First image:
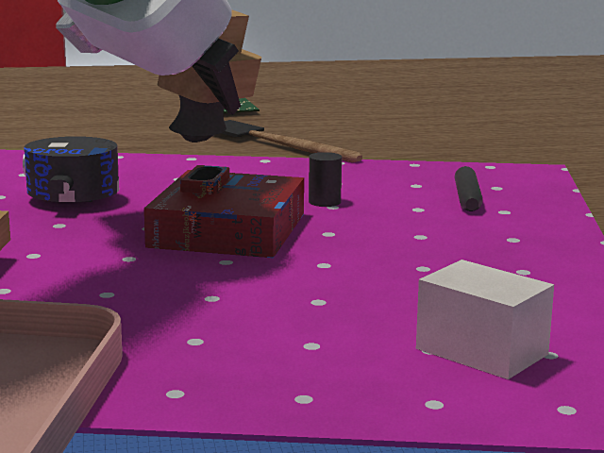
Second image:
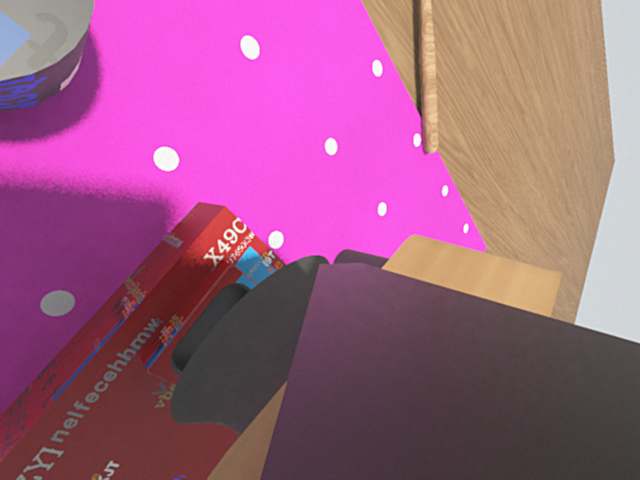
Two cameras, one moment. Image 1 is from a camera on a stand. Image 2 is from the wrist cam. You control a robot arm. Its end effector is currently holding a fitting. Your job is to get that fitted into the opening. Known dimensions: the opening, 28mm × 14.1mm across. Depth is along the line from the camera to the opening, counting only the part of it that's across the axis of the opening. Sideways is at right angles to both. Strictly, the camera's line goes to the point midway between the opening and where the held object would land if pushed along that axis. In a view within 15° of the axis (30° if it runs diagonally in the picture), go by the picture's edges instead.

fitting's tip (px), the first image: (195, 139)
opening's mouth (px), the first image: (205, 173)
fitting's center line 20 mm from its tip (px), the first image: (202, 107)
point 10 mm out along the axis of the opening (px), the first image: (205, 156)
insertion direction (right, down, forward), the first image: [-0.01, 0.95, 0.31]
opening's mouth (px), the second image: (218, 330)
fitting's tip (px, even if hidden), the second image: (247, 314)
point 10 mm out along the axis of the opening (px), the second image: (233, 344)
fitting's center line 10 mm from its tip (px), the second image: (275, 333)
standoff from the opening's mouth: 18.2 mm
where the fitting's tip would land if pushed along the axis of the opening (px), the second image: (217, 293)
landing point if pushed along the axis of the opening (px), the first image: (196, 168)
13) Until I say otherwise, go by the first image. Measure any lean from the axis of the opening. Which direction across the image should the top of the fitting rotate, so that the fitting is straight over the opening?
Left
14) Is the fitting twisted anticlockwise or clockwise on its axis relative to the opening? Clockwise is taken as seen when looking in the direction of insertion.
clockwise
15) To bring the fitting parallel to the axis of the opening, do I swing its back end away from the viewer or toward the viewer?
away
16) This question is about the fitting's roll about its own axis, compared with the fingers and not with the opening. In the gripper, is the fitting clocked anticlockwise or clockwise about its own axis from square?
anticlockwise
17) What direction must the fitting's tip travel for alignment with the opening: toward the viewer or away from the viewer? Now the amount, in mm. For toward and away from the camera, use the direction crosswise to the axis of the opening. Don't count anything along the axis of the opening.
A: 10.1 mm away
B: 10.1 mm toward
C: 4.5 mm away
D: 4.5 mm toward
B
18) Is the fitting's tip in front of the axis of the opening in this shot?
no
